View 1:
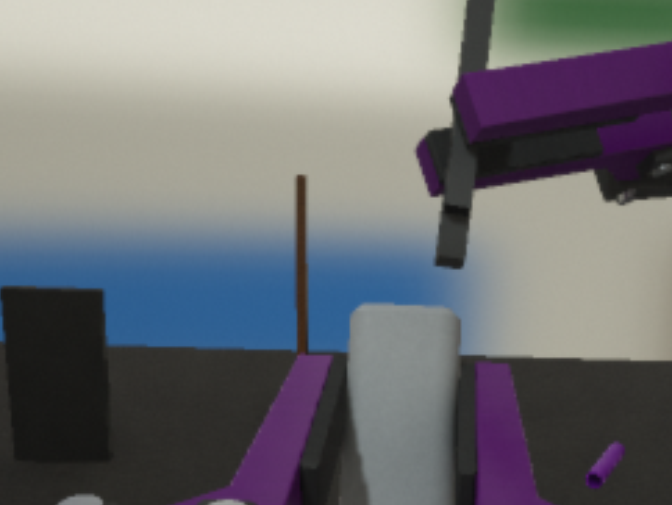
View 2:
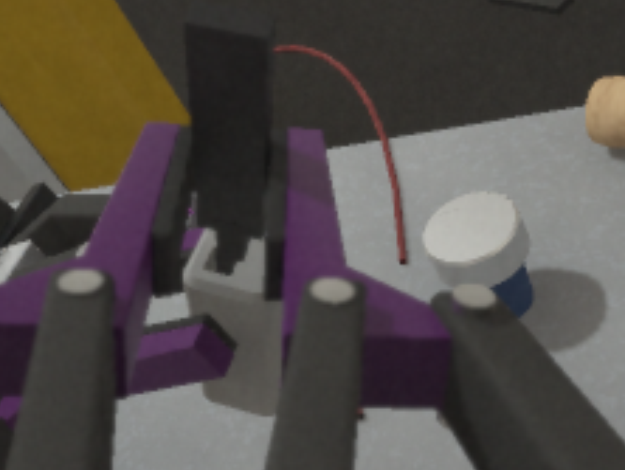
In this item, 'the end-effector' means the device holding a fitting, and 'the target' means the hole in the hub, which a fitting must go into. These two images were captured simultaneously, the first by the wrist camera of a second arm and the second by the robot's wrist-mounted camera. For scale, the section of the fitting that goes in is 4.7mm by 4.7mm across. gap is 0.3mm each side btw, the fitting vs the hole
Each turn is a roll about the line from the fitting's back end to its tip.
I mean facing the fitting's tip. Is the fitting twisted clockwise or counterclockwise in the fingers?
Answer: Counterclockwise
